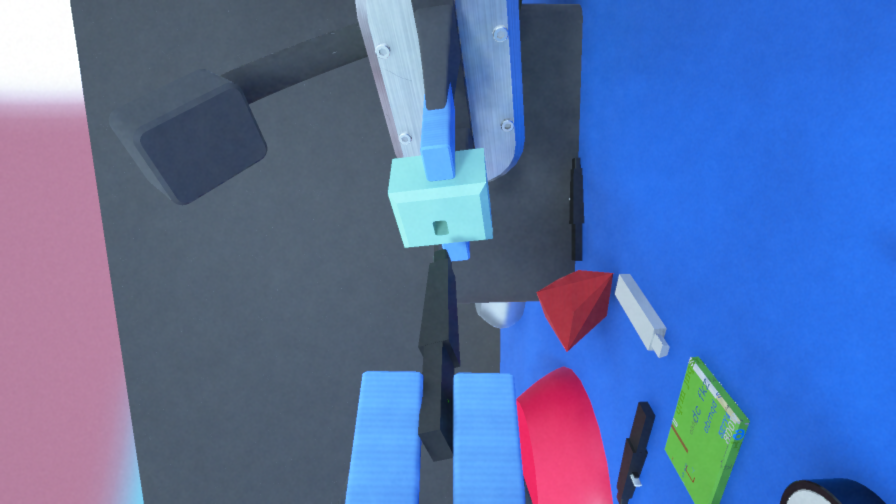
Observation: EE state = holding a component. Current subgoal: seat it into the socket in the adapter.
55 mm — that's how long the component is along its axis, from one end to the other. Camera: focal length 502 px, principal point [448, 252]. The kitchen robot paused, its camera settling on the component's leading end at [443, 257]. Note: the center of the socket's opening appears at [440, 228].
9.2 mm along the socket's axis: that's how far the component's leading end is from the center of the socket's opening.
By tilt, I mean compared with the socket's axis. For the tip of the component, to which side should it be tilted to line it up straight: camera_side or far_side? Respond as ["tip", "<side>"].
["tip", "camera_side"]

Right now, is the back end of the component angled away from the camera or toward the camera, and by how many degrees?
Toward the camera, 15 degrees

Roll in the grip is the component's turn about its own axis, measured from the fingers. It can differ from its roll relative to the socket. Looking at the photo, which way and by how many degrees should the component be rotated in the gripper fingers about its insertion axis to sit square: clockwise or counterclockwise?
clockwise, 20°

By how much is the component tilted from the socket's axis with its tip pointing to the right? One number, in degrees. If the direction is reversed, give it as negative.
1

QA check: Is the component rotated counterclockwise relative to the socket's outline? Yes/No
Yes

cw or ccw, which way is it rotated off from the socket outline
ccw

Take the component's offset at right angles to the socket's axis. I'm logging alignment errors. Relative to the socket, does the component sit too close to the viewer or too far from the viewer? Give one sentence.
It sits too far from the viewer.

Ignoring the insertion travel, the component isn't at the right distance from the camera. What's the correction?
Bring it closer to the camera.

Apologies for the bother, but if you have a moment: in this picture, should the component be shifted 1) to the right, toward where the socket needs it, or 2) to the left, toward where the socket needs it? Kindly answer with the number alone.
2
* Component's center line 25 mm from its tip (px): [440, 322]
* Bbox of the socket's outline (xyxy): [432, 220, 449, 235]
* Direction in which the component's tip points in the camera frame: [0.01, -0.54, 0.84]
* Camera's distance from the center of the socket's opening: 13.1 cm
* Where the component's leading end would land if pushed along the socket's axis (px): [443, 231]
